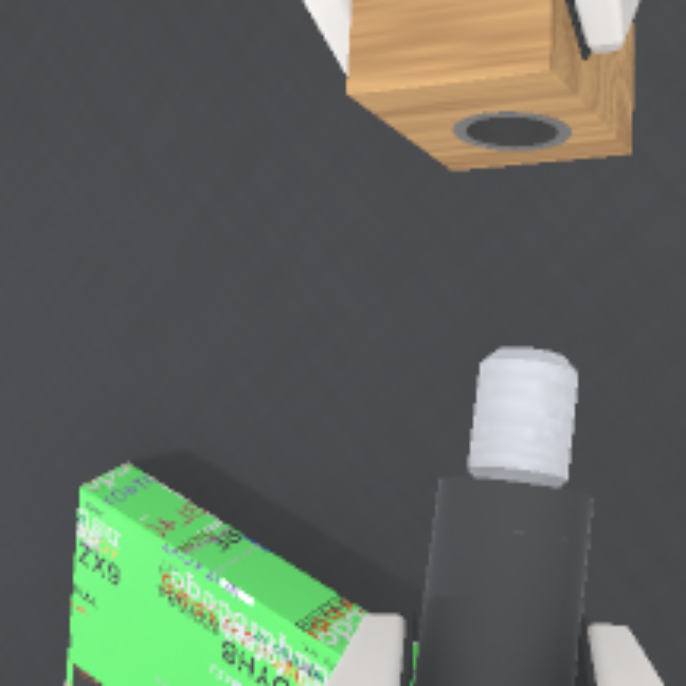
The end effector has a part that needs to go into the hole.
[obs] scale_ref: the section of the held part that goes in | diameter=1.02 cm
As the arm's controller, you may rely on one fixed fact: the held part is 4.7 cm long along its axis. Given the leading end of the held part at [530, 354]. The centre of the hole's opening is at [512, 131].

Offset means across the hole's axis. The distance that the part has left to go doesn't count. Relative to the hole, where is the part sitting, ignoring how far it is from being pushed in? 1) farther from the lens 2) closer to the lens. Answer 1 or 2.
2
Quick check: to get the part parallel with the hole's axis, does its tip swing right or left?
Left
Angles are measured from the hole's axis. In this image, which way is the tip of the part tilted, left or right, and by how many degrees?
Right, 5 degrees
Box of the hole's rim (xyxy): [466, 116, 558, 146]
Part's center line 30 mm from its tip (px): [497, 651]
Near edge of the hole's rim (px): [512, 116]
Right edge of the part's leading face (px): [565, 358]
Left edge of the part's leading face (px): [496, 350]
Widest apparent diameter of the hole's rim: 92 px
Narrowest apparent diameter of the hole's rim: 30 px
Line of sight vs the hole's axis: 71°
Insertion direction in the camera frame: [0.04, -0.97, 0.25]
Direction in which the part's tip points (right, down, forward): [0.13, -0.96, 0.25]
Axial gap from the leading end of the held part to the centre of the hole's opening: 28.0 mm
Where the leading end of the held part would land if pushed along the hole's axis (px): [537, 100]
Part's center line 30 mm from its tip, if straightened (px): [522, 654]
